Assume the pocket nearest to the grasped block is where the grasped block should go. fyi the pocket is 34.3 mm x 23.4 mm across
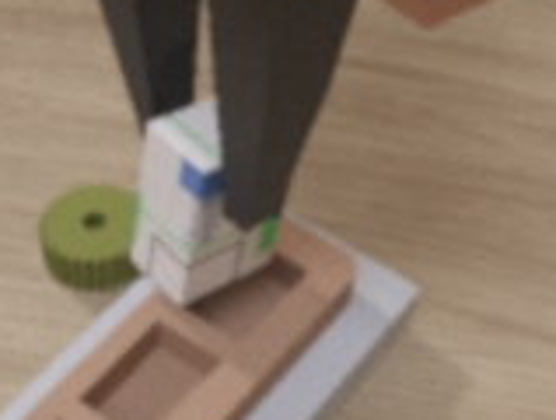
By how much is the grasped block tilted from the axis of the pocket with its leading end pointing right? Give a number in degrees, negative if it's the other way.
-7

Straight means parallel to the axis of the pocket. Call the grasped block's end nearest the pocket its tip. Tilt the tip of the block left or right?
Right

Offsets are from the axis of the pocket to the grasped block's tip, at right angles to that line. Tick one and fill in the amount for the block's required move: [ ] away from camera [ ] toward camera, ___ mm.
Toward camera, 4 mm

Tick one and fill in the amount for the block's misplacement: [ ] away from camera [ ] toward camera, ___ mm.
Away from camera, 4 mm

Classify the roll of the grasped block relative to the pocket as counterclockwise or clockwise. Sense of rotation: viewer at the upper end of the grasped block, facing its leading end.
clockwise

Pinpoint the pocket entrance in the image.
[243, 286]

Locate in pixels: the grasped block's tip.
[200, 261]

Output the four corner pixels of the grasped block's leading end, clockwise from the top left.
[134, 261], [219, 220], [264, 263], [179, 307]

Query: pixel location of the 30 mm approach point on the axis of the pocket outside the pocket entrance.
[248, 215]

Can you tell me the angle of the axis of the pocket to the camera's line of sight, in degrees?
40°

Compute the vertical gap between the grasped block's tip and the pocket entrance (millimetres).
6 mm

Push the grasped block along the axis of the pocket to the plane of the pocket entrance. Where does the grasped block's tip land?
[200, 274]
